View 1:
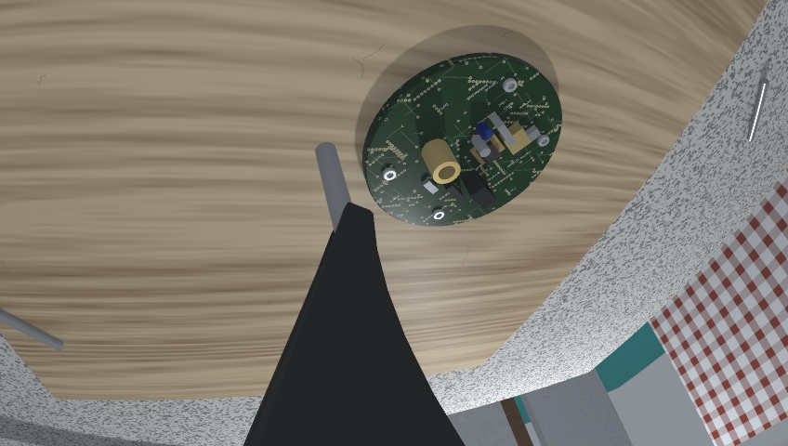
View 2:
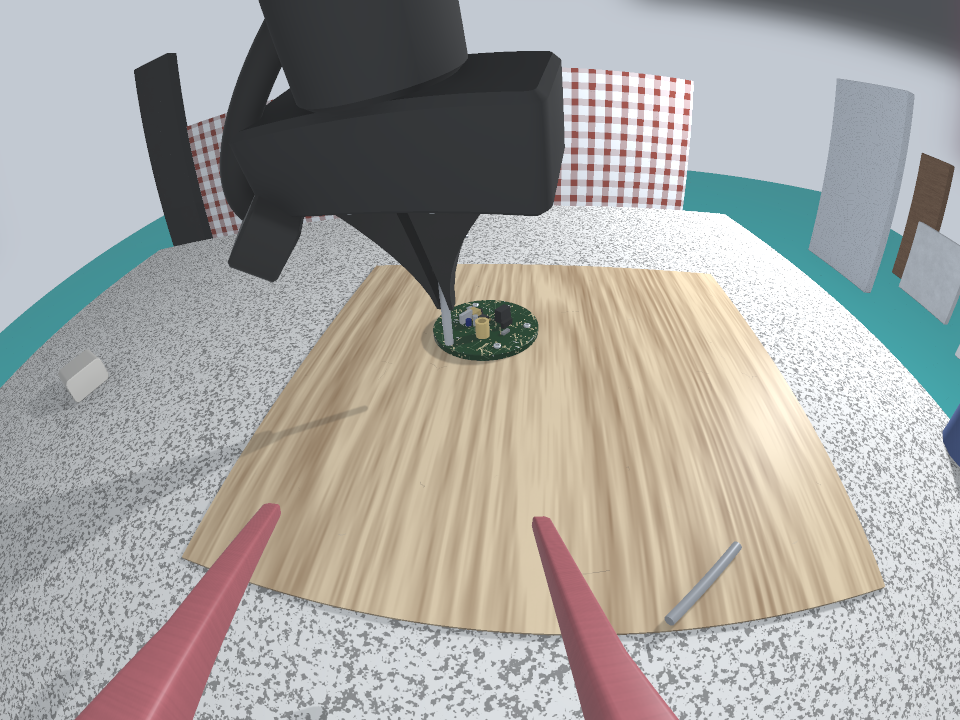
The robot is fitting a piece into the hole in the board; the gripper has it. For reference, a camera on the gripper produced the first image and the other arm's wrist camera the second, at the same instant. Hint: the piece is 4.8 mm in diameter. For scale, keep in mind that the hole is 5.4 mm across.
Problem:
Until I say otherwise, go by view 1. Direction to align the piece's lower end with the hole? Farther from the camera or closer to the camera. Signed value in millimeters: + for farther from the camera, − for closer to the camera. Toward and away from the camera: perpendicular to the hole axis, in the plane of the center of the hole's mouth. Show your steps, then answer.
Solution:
View 1: tip at (325, 150), hole at (446, 172)
View 2: tip at (449, 343), hole at (482, 320)
Let g be the gap along the axis, d the offset away from view 1's camera, and s the offset to the right in view 1
s ≈ -26.5 mm
In view 1 it looks -17.5 mm out along the axis: 0.74 g + 0.66 d + 0.09 s = -17.5
In view 2 it looks -18.4 mm across the axis (right is positive): 0.89 d - 0.45 s = -18.4
Solving: g = 10.0 mm, d = -34.1 mm
=> 34.1
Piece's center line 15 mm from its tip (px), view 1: (337, 195)
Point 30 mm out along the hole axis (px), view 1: (486, 250)
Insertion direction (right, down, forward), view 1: [-0.29, -0.74, 0.61]
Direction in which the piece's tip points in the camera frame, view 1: [-0.29, -0.74, 0.61]
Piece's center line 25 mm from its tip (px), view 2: (444, 302)
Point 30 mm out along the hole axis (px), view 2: (479, 277)
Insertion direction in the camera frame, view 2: [0.05, 0.81, 0.59]
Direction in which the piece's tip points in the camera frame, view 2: [0.05, 0.81, 0.58]
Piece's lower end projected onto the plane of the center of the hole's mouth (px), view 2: (450, 358)
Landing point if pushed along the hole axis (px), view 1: (319, 125)

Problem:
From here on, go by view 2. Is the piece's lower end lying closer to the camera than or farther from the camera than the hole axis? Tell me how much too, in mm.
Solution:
Closer, 38.1 mm

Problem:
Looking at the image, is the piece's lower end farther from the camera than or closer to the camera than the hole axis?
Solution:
Closer
